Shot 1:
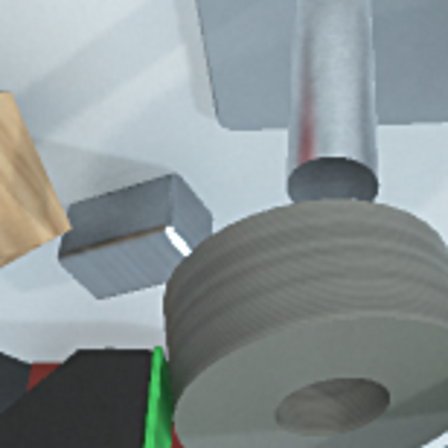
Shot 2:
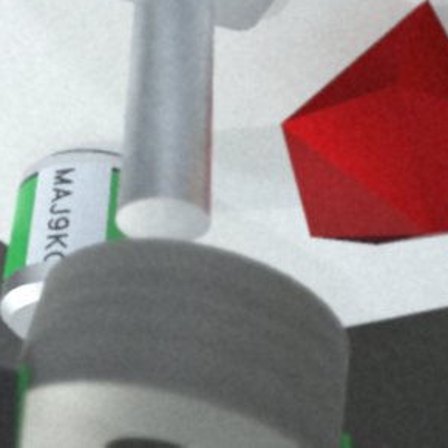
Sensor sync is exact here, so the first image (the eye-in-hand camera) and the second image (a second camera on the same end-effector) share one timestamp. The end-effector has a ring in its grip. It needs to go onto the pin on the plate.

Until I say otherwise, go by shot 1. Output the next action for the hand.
Tilt the ring's tail end 10 degrees to the left, pivoting on its leading end. Move the ring 2 mm to the right and 3 mm nearer to the camera. Then slide it straight on.

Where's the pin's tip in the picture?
x=332, y=187

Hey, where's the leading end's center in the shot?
x=308, y=294

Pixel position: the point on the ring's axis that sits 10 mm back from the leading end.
x=326, y=379

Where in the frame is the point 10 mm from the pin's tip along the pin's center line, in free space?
x=332, y=264

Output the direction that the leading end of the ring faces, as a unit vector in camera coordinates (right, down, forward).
[-0.17, -0.60, 0.78]

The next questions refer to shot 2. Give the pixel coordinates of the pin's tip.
x=163, y=222

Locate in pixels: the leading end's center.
x=193, y=323

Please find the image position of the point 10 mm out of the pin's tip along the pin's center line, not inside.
x=158, y=315

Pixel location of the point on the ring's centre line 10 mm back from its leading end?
x=171, y=427

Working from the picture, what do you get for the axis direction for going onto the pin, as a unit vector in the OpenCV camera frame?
[0.04, -0.77, 0.63]

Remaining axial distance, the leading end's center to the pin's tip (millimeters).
11 mm

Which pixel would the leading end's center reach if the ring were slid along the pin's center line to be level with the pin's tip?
x=196, y=214

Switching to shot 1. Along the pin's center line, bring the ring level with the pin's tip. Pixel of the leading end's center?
x=310, y=206
